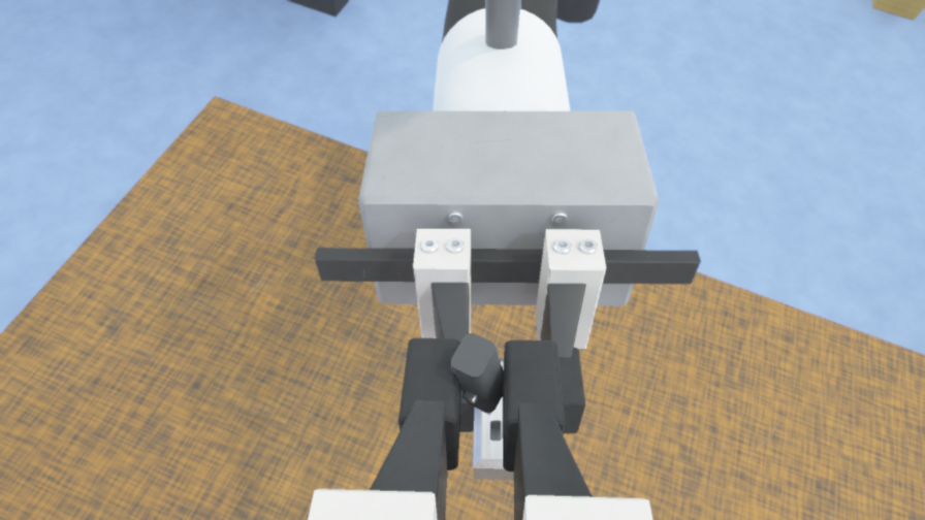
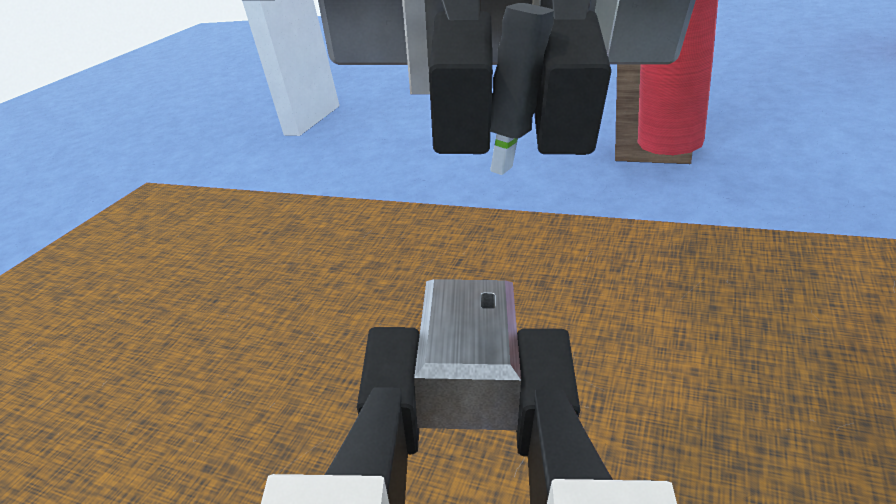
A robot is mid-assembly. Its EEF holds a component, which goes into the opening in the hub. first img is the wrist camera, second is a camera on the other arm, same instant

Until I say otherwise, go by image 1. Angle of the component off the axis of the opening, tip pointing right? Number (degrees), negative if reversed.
7

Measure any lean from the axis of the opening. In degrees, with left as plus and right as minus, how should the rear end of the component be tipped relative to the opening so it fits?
-7°

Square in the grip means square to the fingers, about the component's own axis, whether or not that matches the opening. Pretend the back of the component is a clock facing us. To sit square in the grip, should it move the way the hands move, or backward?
It should move backward, 27°.

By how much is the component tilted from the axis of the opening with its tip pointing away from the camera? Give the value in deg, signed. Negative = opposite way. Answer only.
1

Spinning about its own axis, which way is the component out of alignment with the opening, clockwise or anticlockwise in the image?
It's out clockwise.

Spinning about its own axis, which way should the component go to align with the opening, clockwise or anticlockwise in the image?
It should go anticlockwise.

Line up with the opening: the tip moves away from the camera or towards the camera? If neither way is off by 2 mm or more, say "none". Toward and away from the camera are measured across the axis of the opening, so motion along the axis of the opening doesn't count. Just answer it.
away

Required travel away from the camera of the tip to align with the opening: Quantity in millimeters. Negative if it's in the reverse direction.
2.4
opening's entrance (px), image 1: [495, 430]
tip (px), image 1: [490, 403]
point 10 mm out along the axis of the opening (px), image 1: [496, 419]
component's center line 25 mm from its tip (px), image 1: [476, 362]
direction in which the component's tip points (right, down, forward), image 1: [0.15, 0.51, 0.85]
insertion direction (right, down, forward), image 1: [0.02, 0.52, 0.86]
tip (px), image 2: [501, 169]
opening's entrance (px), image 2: [488, 300]
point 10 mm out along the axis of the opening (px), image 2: [489, 262]
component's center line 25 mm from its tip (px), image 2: [525, 34]
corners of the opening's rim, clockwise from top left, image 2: [481, 292], [494, 293], [495, 308], [481, 308]
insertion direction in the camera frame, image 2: [0.01, 0.84, 0.55]
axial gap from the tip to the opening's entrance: 30.1 mm
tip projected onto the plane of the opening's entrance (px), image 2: [496, 294]
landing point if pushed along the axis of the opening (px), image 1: [488, 438]
